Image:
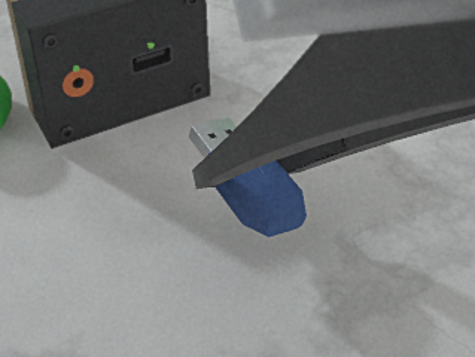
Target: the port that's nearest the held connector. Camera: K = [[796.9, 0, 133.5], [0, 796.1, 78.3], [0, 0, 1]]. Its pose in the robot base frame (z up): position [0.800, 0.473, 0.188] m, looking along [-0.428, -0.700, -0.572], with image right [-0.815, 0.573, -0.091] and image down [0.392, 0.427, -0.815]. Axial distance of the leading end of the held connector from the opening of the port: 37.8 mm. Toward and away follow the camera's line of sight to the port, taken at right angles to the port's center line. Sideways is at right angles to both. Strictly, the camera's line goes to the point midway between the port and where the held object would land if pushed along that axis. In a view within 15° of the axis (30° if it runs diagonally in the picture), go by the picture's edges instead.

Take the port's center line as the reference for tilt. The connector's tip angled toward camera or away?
toward

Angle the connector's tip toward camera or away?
away

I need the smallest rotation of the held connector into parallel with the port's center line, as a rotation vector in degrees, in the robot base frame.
[7, -1, -2]

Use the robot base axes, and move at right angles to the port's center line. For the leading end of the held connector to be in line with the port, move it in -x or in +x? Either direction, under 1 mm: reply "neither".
neither

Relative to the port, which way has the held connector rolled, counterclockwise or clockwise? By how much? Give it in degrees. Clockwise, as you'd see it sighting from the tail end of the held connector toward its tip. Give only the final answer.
Clockwise, 11°

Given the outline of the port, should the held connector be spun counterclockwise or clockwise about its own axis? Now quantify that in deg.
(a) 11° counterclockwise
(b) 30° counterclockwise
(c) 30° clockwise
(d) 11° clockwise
a

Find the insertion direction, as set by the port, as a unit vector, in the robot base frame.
[-0.21, -0.98, 0.00]

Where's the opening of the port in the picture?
(151, 59)

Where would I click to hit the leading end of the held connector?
(208, 126)

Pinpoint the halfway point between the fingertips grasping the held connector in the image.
(243, 172)

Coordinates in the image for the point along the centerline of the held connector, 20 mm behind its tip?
(247, 176)

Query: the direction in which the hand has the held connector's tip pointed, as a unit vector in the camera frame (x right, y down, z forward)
[-0.43, -0.58, 0.69]

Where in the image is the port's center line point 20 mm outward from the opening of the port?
(180, 93)

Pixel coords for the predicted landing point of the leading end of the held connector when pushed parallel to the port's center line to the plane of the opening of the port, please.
(151, 59)

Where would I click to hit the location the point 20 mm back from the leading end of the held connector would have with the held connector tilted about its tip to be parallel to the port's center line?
(245, 170)
